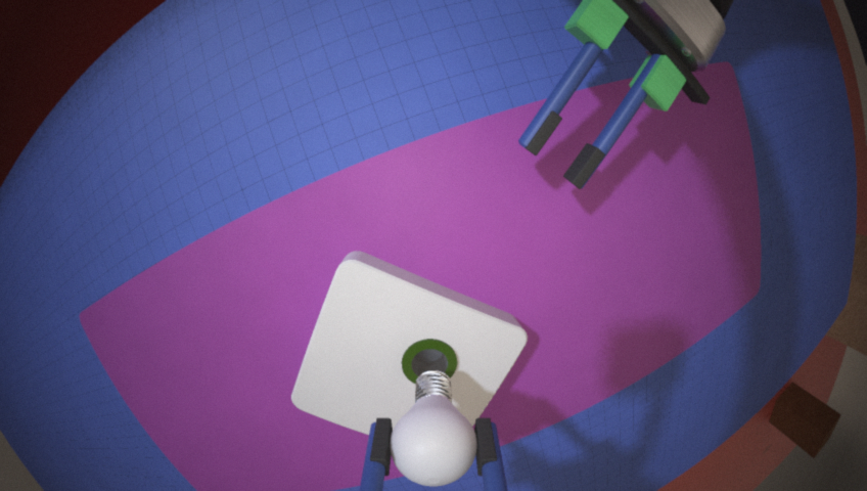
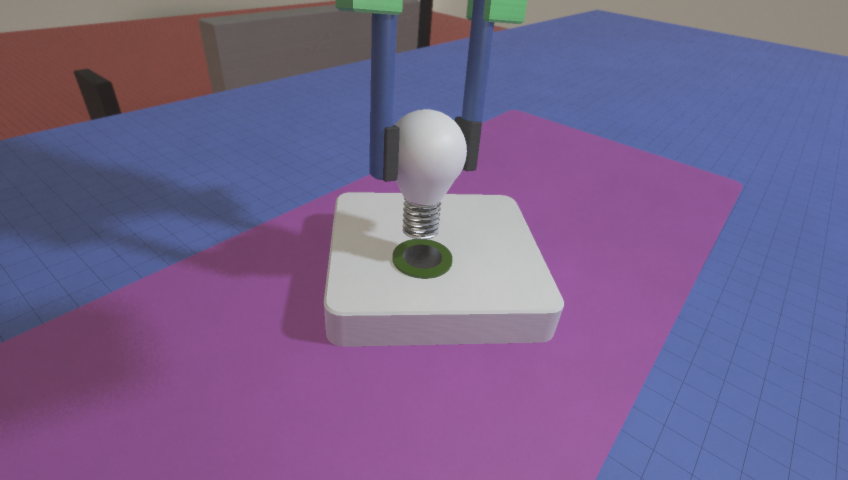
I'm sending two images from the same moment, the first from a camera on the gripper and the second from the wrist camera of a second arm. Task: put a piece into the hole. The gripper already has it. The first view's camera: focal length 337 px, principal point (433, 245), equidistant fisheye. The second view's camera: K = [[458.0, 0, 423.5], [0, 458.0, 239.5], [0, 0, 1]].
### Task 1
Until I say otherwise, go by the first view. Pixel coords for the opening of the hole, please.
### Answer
(429, 364)
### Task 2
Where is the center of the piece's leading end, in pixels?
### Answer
(433, 382)
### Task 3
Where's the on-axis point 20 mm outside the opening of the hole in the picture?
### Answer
(432, 387)
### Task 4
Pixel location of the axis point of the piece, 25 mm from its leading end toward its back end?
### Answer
(433, 422)
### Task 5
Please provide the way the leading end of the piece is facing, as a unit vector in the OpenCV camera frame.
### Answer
[0.00, -0.35, 0.94]
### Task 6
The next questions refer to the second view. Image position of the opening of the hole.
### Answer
(422, 256)
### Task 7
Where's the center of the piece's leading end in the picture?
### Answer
(420, 232)
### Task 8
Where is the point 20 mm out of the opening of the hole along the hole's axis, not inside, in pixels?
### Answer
(425, 220)
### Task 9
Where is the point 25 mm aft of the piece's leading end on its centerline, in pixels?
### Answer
(424, 179)
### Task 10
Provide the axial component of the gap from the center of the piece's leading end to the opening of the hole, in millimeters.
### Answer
12.6
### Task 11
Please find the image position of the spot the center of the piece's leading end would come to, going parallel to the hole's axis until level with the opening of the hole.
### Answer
(418, 254)
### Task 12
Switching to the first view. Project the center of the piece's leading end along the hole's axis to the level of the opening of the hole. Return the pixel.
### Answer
(431, 368)
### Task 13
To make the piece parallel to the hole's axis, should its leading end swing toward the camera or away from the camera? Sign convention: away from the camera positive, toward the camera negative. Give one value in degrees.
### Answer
8
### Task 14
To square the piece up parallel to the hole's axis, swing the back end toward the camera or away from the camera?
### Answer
toward
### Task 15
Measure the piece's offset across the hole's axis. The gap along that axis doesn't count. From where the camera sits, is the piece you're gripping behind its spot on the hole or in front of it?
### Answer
Behind
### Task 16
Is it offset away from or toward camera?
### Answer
Away
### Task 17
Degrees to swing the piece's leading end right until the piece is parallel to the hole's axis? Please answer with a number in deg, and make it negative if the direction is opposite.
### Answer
-6
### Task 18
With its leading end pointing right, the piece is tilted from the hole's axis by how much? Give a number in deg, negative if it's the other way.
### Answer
6
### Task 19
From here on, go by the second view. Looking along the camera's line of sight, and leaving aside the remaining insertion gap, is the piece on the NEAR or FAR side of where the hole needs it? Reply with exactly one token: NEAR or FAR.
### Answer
FAR
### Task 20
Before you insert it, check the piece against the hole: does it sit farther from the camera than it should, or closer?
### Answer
Farther
